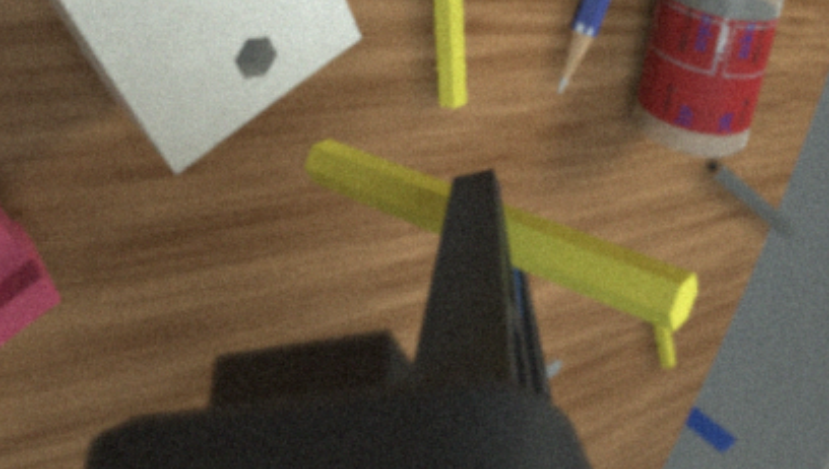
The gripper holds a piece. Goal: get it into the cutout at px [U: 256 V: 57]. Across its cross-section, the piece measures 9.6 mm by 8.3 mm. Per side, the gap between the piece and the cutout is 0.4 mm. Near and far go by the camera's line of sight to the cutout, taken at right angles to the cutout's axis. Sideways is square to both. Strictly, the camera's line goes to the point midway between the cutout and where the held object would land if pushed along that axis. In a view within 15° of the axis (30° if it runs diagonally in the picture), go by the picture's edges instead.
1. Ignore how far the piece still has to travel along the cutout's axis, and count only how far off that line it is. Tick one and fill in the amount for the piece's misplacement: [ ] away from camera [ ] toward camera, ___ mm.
Away from camera, 14.1 mm
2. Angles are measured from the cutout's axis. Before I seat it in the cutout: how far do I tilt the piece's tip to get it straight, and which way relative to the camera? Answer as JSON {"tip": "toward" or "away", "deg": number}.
{"tip": "away", "deg": 3.2}
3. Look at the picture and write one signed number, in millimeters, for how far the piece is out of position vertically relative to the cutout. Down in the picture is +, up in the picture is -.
+8.1 mm
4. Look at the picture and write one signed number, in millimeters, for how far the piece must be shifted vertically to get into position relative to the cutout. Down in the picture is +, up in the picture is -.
-8.1 mm
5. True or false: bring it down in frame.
False
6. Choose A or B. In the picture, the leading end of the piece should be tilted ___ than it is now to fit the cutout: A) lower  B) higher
B
